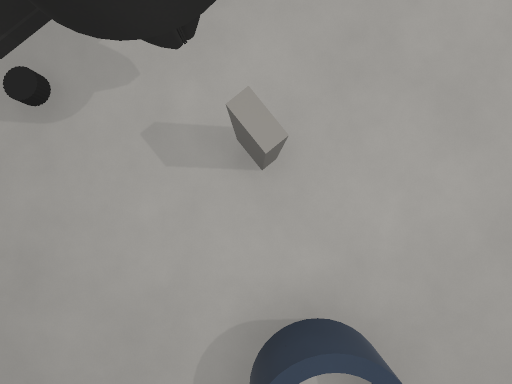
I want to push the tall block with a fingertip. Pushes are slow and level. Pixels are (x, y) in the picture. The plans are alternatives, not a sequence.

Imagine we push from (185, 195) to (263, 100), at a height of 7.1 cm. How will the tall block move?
It starts to tip over.

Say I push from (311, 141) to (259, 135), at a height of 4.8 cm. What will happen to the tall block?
It starts to tip over.
